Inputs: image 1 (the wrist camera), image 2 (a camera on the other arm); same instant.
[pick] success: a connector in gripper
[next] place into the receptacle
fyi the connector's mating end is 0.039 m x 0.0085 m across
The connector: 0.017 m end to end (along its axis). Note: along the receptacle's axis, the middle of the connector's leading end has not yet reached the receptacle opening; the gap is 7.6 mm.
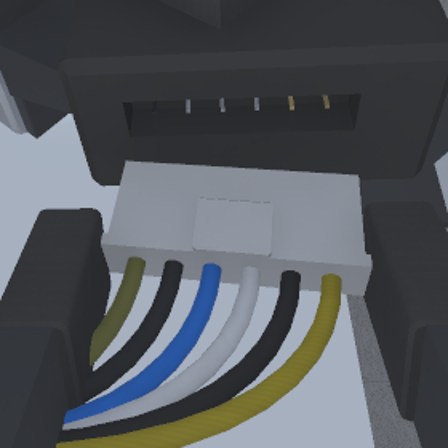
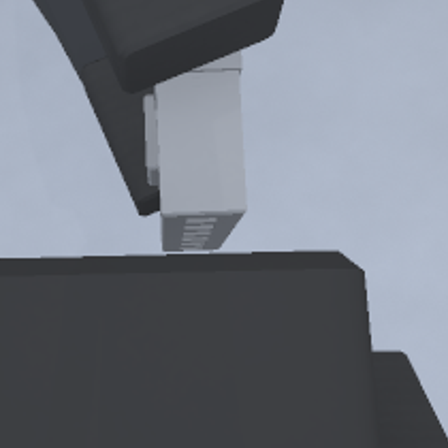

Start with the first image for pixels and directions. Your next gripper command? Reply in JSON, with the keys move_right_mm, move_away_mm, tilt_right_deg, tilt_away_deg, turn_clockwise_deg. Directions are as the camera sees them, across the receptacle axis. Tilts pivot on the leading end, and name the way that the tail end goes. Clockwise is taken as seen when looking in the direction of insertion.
{"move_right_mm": 0.8, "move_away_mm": -8.4, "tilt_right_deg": 6, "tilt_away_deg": 1, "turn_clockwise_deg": 0}
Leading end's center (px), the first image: [238, 181]
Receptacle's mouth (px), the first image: [240, 116]
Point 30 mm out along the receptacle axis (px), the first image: [249, 279]
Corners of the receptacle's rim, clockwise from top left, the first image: [122, 102], [361, 93], [354, 130], [130, 137]
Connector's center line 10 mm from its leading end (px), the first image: [234, 231]
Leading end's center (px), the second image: [196, 236]
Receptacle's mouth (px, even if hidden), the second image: [129, 300]
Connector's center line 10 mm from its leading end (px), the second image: [192, 156]
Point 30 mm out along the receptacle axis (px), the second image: [125, 73]
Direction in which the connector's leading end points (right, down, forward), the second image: [0.03, 0.99, -0.16]
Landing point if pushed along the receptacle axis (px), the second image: [198, 298]
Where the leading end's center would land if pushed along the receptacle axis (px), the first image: [237, 147]
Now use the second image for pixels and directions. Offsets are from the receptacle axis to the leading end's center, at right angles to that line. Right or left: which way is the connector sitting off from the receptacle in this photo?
right
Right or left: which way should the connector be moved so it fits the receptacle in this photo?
left
